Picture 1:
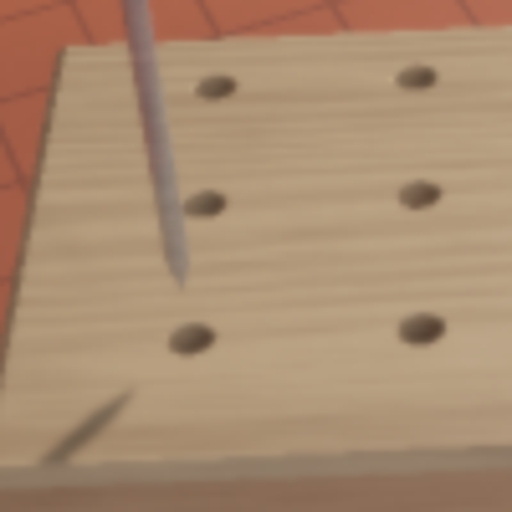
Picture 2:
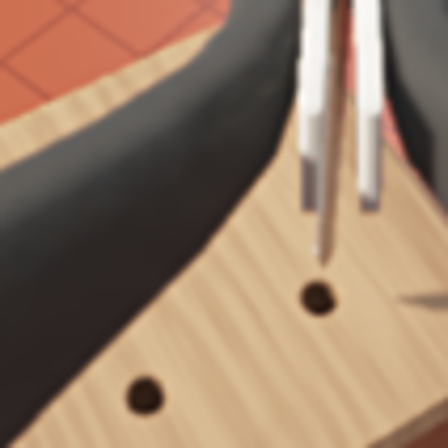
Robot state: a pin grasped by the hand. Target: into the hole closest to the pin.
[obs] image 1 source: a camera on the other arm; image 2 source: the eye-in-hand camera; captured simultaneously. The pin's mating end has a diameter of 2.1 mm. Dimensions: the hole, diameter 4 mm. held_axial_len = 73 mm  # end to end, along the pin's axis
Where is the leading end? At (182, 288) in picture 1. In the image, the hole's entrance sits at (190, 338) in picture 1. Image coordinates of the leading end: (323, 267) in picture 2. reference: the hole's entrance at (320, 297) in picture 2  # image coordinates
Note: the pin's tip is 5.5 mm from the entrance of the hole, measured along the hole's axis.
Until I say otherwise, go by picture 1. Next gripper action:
It's lined up and straight, so push it straight in.
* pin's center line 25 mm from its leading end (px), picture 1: (139, 35)
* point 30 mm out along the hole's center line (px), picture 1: (149, 33)
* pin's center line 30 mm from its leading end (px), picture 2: (335, 84)
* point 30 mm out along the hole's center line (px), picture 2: (318, 123)
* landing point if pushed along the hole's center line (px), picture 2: (323, 296)
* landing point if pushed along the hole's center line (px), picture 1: (189, 341)
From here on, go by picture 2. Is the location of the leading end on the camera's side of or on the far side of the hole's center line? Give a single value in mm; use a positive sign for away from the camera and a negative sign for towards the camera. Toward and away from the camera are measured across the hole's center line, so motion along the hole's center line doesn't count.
0
